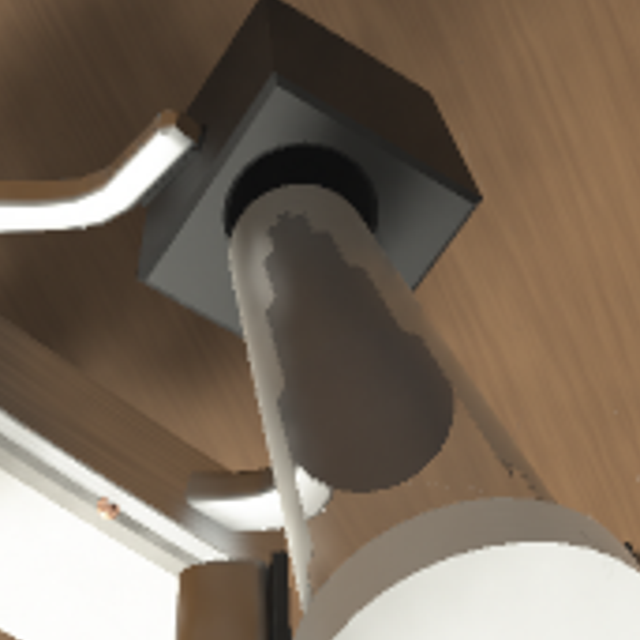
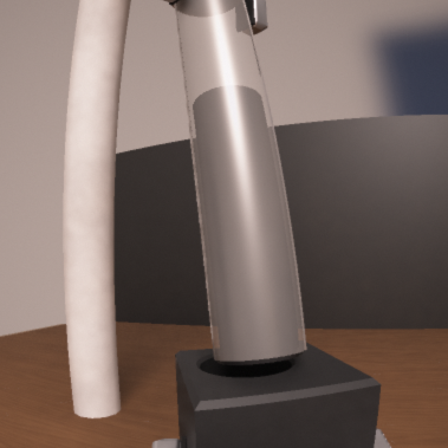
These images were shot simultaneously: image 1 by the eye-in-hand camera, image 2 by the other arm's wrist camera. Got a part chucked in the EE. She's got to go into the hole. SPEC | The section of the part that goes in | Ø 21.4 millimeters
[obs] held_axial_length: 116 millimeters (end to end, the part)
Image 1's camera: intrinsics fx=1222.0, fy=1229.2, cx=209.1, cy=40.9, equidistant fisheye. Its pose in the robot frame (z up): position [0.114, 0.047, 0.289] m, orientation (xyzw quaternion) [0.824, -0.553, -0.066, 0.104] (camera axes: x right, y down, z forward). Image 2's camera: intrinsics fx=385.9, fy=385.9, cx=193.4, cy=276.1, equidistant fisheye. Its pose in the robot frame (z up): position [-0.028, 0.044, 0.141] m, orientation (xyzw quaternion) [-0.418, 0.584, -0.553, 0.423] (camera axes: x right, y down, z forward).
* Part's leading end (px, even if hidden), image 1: (298, 251)
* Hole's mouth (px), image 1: (301, 215)
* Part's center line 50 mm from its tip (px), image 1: (347, 365)
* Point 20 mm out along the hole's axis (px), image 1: (308, 274)
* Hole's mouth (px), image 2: (245, 361)
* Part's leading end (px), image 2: (260, 358)
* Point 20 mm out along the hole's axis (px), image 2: (244, 278)
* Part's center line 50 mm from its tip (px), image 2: (235, 151)
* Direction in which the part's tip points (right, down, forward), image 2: [0.10, 0.99, -0.11]
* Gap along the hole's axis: 1.9 mm
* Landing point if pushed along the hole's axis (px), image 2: (260, 366)
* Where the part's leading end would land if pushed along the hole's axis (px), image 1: (298, 246)
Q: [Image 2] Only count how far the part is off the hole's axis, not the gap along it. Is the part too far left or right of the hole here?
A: right
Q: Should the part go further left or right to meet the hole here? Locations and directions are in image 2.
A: left
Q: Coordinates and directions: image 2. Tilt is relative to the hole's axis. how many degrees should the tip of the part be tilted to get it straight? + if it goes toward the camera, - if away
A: -9°
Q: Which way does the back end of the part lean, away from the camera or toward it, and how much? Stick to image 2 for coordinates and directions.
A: Away from the camera, 9 degrees.
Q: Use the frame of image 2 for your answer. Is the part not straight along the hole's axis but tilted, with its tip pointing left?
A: No
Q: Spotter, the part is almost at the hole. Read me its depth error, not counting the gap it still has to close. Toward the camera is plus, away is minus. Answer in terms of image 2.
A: +3.7 mm
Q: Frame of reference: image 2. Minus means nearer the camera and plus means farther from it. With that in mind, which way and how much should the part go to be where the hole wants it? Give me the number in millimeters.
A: +3.7 mm
